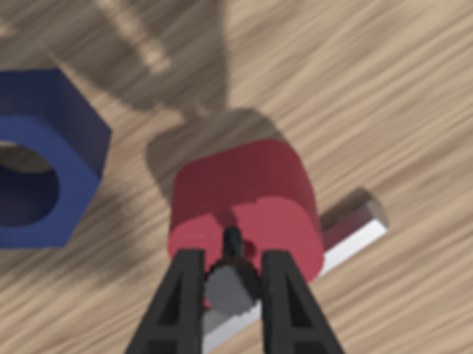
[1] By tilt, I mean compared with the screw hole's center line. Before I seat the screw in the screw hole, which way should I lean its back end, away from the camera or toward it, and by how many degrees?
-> Away from the camera, by 12 degrees.
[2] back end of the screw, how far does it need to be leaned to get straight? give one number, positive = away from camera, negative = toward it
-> +12°
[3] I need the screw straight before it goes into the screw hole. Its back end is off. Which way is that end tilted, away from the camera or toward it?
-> Toward the camera.
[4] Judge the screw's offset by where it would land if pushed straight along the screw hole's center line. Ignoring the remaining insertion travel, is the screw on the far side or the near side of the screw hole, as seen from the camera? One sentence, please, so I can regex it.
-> It is on the near side.
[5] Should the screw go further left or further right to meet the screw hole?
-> right
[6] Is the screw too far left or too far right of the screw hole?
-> left
